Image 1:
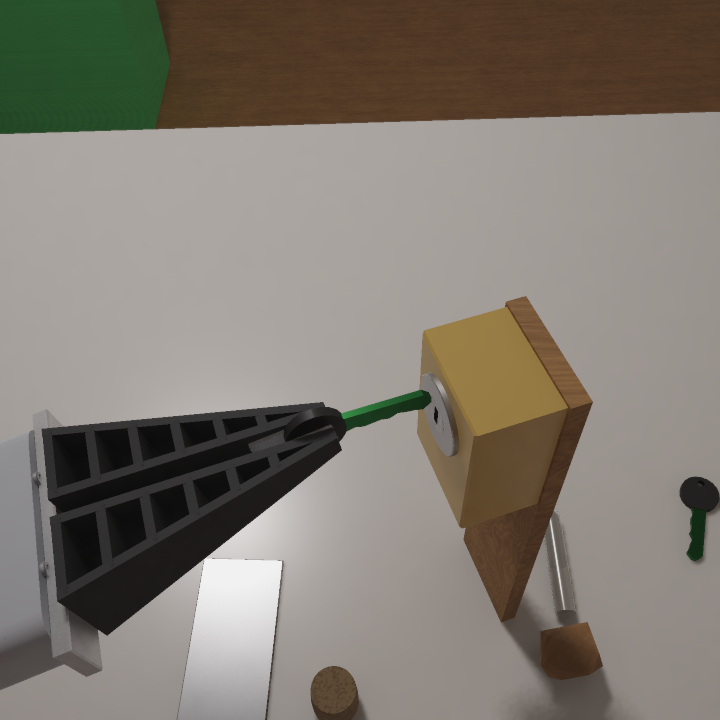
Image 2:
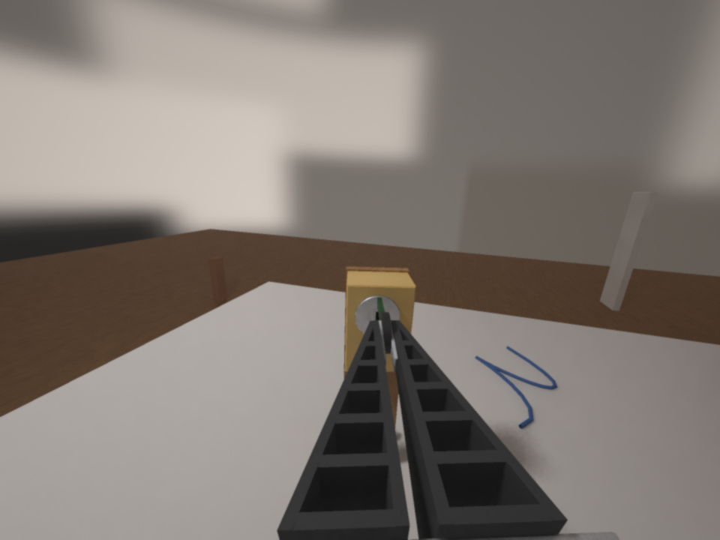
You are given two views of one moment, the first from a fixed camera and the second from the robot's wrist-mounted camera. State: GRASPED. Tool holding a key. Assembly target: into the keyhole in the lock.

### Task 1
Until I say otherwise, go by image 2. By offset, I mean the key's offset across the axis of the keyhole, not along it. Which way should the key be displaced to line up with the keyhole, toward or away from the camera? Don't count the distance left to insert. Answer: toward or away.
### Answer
away
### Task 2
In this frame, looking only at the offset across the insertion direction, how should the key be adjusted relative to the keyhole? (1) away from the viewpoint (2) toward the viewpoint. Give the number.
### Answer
1
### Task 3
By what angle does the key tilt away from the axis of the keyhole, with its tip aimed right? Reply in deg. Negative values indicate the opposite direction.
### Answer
0
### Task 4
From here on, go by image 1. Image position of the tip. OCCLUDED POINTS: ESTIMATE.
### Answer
[430, 397]
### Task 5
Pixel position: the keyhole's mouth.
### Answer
[436, 415]
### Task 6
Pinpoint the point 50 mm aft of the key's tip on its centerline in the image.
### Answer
[289, 439]
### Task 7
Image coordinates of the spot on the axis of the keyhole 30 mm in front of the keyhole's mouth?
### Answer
[356, 439]
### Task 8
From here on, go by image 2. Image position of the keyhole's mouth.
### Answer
[377, 317]
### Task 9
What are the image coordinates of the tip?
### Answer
[379, 301]
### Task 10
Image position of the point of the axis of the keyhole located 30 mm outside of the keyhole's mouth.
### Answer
[381, 340]
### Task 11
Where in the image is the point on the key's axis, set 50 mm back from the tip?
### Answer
[387, 341]
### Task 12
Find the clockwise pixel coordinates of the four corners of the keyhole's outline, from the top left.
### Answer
[375, 311], [380, 311], [379, 323], [375, 323]
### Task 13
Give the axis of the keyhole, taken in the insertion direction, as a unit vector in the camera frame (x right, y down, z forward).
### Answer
[-0.04, -0.30, 0.95]
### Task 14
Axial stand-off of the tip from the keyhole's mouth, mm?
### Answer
3 mm
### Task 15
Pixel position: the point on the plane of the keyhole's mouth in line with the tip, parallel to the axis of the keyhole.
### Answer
[378, 300]
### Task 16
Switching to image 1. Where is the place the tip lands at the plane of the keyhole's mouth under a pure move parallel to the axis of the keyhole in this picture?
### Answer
[437, 394]
